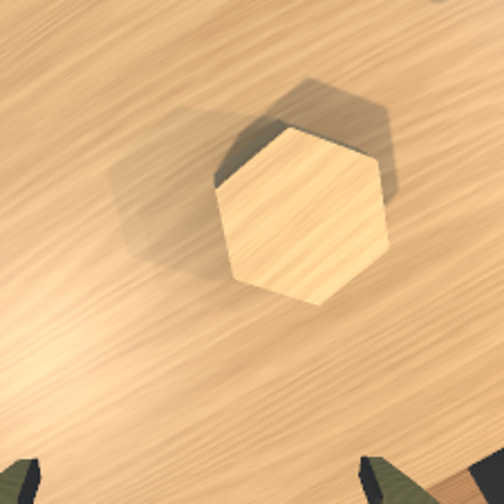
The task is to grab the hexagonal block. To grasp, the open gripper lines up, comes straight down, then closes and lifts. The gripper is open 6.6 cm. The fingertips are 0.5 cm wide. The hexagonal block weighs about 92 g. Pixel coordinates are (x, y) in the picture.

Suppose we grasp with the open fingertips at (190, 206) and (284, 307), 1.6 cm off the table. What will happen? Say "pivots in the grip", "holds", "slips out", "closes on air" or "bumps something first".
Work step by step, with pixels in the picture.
Way in: clear.
The fingers overlap it by 2.1 cm from their tips.
They meet a corner or a slope.
That's too steep for friction to hold.
Answer: slips out
